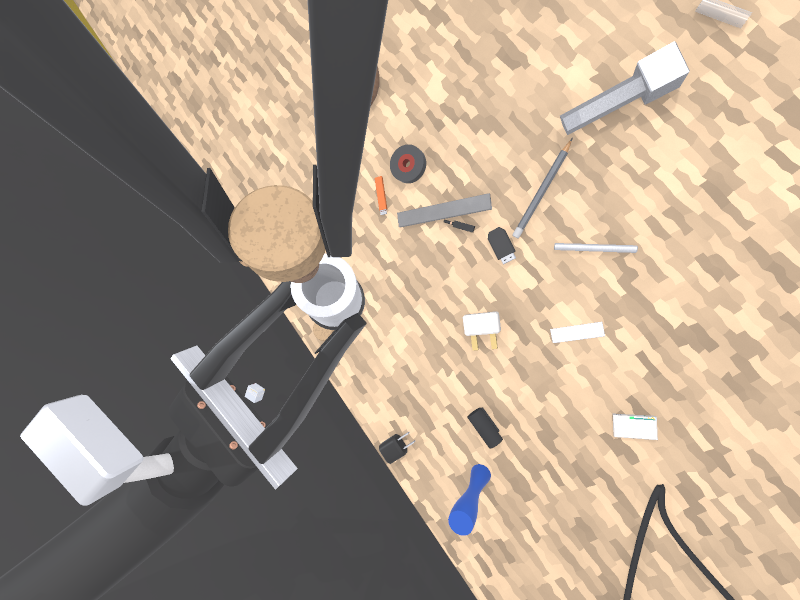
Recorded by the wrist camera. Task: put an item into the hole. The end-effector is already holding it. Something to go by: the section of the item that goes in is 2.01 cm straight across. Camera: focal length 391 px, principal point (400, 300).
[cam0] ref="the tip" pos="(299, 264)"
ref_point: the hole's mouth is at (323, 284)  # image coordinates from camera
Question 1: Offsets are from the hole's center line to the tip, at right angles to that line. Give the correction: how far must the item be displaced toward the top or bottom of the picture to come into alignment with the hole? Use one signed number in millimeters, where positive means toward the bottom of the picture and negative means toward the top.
+1.6 mm

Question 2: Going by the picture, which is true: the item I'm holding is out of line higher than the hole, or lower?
higher

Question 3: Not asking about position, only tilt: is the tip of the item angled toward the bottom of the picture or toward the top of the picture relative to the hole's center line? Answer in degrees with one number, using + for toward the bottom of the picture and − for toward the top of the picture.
2

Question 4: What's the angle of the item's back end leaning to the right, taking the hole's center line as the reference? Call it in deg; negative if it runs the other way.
1

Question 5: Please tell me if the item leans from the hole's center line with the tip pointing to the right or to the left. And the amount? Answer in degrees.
left, 1 degree
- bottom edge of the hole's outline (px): (322, 306)
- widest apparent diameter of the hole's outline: 44 px
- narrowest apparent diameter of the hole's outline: 42 px
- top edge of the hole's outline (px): (324, 263)
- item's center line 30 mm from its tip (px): (280, 234)
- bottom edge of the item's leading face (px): (298, 283)
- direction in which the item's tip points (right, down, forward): [-0.05, 0.22, 0.97]
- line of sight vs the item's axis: 21 degrees
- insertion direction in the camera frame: [-0.02, 0.19, 0.98]
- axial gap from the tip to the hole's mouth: 29.0 mm
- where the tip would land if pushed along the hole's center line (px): (313, 281)
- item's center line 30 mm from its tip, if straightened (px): (277, 238)
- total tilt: 2 degrees
